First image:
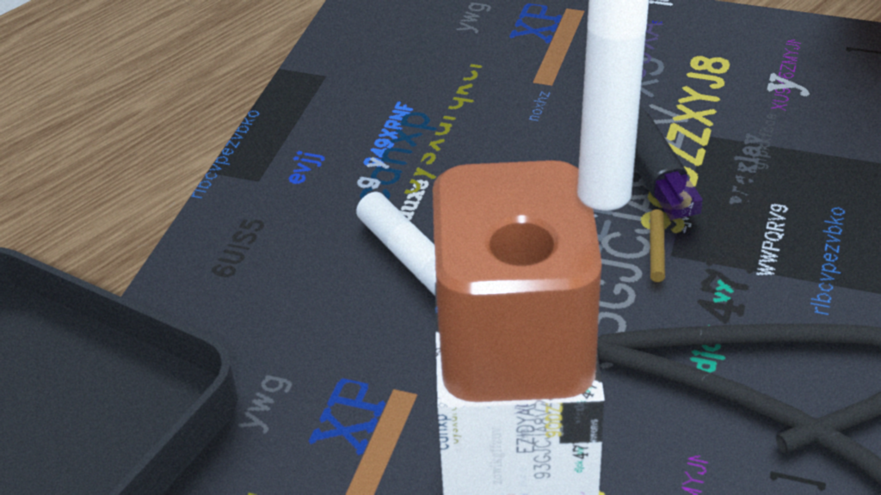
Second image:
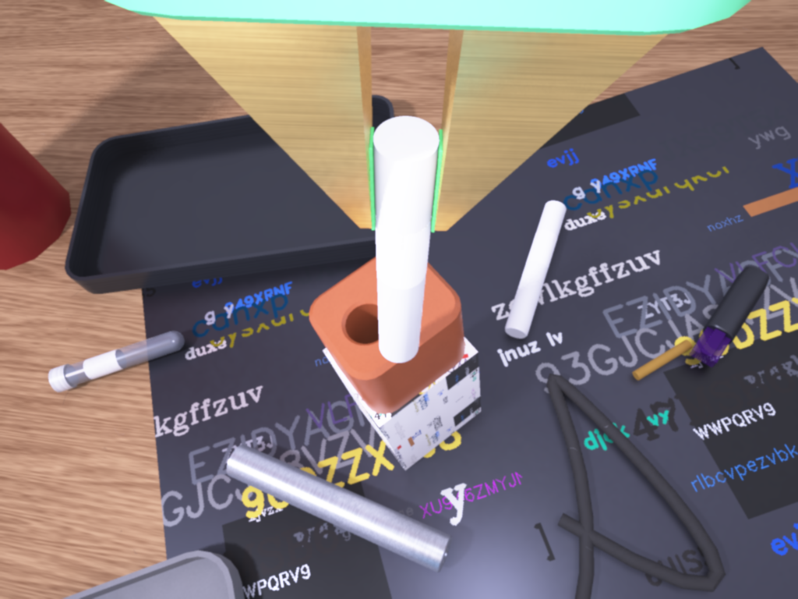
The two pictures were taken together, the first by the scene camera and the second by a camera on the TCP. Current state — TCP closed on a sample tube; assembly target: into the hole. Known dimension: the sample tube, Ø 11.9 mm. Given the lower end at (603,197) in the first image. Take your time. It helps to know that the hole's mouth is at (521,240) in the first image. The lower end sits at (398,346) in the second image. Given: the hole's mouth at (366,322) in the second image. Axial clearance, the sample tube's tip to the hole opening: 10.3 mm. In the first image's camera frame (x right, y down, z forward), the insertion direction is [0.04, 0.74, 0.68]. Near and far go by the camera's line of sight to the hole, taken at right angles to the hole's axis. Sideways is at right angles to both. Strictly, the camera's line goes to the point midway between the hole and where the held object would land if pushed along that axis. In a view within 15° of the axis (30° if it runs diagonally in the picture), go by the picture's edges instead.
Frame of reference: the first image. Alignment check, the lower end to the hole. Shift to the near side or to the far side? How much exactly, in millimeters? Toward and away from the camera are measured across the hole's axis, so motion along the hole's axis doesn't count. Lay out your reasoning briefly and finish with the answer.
The first image: lower end at (603,197), hole at (521,240)
The second image: lower end at (398,346), hole at (366,322)
Let g be the gap along the axis, d the offset away from the first image's camera, and s the offset to the right in the first image
s ≈ 18.2 mm
In the first image it looks 9.6 mm out along the axis: 0.74 g + 0.67 d - 0.03 s = 9.6
In the second image it looks 6.1 mm across the axis (right is positive): 0.99 d + 0.14 s = 6.1
Solving: g = 10.5 mm, d = 3.6 mm
So: Near side, 3.6 mm
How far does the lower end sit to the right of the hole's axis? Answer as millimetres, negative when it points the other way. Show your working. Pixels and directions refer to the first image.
Lower end at (603,197), hole at (521,240)
Gap along the axis ≈ 10.3 mm
Pushed straight in, it lands at (602,231)
Its miss has a component of 80.2 px right
Scale that way ≈ 4.39 px/mm
Offset = 80.2 / 4.39 = 18.3 mm
So: 18.3
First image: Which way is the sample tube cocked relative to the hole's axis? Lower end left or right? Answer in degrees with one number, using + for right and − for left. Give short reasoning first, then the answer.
Lower end at (603,197)
30 mm back along its center line: (612,76)
If it were straight, that would be at (609,88)
The difference has a component of 3.7 px right
At about 4.79 px/mm, that's 3.7 / 4.79 = 0.8 mm
Its back end leans asin(0.8 / 30) = 2° that way, so its lower end points left
So: -2
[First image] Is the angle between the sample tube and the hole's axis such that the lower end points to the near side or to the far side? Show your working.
If it were straight, the sample tube would be seen about 50° from end-on
It's seen about 59° from end-on
Its back end leans 59 - 50 = 9° to the far side, so its lower end points to the near side
So: Near side
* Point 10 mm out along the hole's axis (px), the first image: (521,207)
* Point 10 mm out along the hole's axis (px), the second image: (360,308)
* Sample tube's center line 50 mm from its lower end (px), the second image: (402,246)
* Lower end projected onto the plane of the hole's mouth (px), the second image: (403,359)
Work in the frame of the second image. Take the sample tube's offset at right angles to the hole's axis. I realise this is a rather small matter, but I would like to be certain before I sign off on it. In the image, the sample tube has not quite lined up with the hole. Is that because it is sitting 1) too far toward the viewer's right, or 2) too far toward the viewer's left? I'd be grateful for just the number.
1
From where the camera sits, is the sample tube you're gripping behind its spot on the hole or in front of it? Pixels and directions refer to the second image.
In front
